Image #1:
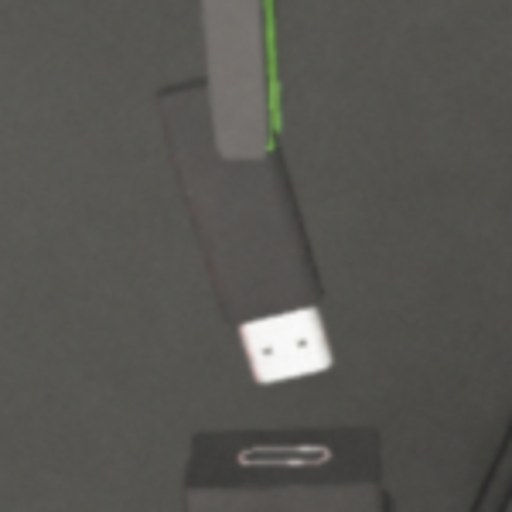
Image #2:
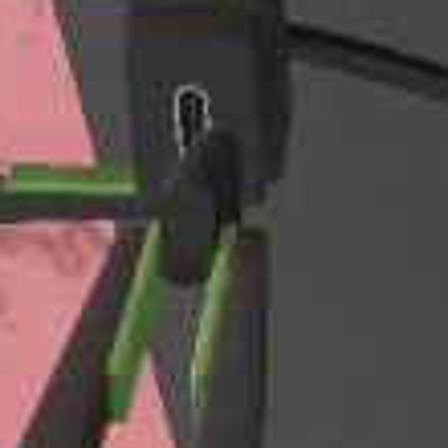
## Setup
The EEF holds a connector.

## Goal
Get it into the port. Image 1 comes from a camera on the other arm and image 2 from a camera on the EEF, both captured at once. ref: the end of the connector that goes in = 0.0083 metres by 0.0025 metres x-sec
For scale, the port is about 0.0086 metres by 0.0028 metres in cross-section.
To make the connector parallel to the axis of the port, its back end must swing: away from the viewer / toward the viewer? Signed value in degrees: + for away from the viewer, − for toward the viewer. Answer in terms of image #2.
13
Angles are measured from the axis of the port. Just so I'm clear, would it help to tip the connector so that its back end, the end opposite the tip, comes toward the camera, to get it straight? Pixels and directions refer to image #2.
No
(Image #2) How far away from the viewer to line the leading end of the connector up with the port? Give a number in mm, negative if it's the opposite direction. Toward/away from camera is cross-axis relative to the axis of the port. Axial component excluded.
0.0
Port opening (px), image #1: (284, 456)
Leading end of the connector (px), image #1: (294, 371)
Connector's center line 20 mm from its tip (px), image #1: (236, 188)
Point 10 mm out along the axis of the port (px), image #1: (278, 366)
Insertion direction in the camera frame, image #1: [0.00, 0.89, 0.46]
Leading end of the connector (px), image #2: (225, 166)
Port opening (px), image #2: (193, 126)
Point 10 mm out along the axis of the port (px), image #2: (182, 165)
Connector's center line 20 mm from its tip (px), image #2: (201, 209)
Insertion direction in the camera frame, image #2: [0.01, -0.40, 0.91]
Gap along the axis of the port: 7.7 mm
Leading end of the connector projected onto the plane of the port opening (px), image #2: (232, 137)
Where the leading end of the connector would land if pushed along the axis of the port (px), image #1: (298, 438)
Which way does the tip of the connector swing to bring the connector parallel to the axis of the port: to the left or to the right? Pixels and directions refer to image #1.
Left
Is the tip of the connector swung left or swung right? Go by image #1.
It's swung right.
